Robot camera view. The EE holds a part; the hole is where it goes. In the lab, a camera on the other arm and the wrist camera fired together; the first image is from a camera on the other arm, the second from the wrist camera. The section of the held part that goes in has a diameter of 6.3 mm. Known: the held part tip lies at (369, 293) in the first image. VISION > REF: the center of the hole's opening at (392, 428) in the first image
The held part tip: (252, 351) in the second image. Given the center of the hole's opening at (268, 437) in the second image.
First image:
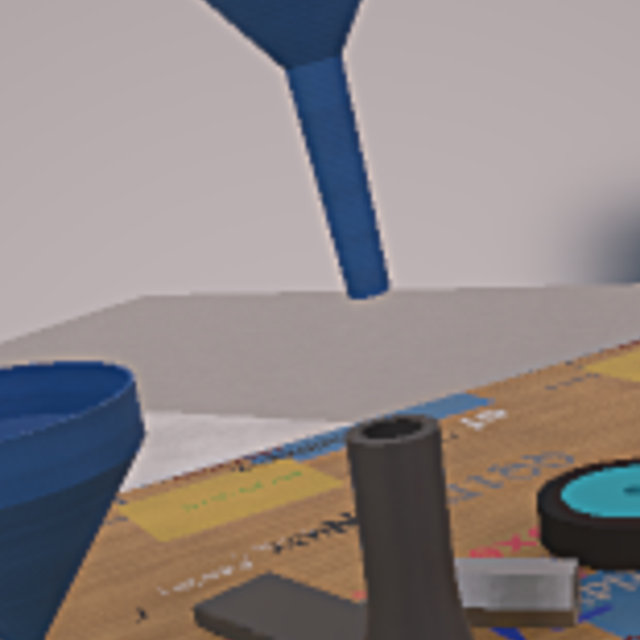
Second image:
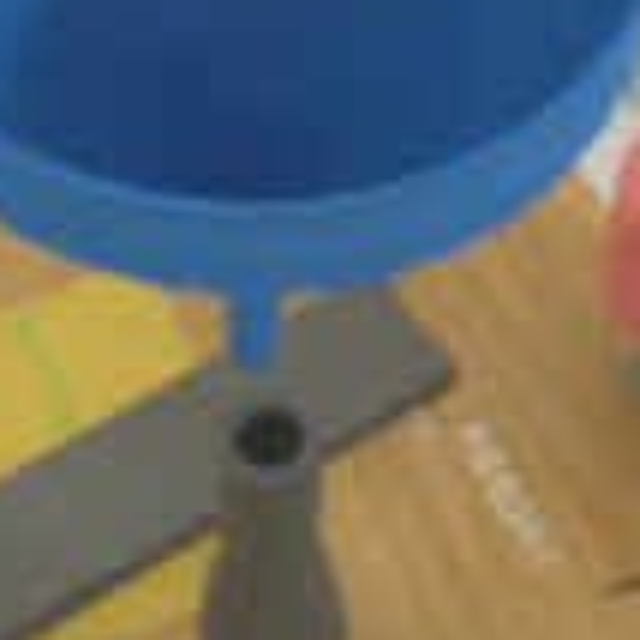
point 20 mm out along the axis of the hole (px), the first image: (371, 260)
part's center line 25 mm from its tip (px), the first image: (313, 64)
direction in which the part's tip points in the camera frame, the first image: [0.25, 0.87, 0.43]
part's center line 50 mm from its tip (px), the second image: (252, 38)
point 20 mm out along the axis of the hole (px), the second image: (265, 324)
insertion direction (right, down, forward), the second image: [0.02, 0.56, 0.83]
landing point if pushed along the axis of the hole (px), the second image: (255, 441)
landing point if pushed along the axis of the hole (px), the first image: (386, 426)
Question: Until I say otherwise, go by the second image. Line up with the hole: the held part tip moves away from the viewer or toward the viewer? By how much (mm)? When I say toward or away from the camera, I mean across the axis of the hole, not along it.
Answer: 0 mm
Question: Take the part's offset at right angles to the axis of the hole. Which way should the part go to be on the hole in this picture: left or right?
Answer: right
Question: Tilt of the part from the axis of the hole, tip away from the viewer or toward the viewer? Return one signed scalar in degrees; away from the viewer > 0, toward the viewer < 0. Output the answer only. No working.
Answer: 7
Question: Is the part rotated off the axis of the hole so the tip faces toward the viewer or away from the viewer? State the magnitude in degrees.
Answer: away, 7 deg
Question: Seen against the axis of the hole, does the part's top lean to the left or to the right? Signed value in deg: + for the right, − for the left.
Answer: 1
